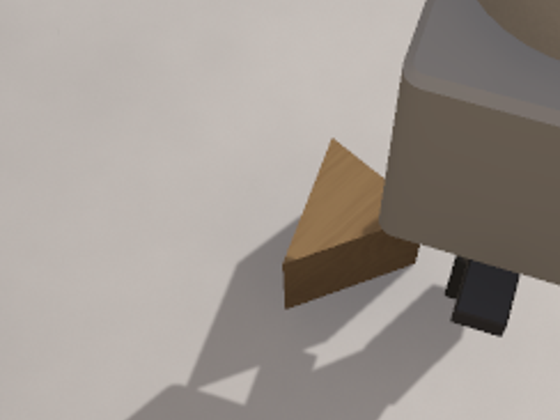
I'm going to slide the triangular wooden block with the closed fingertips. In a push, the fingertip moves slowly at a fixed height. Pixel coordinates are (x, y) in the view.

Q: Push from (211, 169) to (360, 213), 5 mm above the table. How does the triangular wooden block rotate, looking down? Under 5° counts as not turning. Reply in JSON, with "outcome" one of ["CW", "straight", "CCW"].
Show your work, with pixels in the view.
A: In the view, it goes mostly right.
The center of mass is at (345, 230). Projected to the push's height, it's at (344, 246).
The push's line passes above the center of mass.
Pushing right, above the center of mass, turns it clockwise.
Answer: {"outcome": "CW"}
